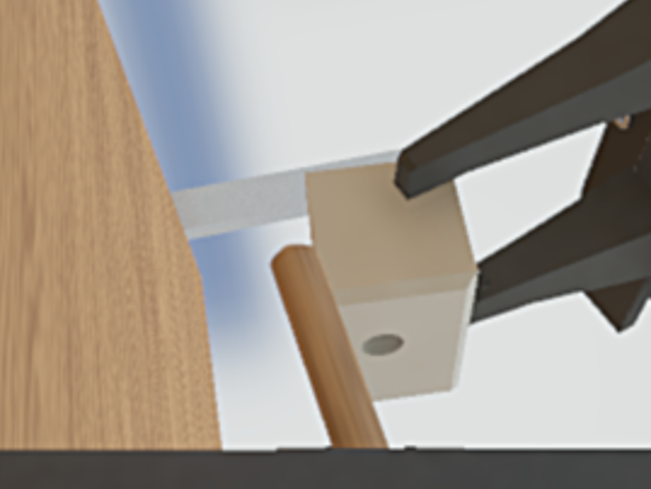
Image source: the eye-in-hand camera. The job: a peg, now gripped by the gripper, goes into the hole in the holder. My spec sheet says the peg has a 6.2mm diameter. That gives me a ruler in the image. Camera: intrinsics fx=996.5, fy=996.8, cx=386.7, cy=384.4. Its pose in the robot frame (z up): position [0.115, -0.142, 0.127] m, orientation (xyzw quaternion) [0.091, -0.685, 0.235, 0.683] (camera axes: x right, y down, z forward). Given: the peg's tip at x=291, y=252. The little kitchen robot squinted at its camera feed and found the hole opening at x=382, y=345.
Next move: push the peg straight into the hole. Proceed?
Not yet. Swing the peg's back end 9.2° left, pivoting on its tip. Move the peg 10 mm right and 32 mm farther from the camera. Then guide it straight in.

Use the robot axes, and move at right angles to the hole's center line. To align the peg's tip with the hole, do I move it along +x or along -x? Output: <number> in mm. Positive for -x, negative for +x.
+32

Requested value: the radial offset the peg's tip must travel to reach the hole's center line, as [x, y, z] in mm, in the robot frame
[-31.6, 0.3, 10.1]
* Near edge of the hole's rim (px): x=381, y=334
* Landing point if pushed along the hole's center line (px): x=289, y=236
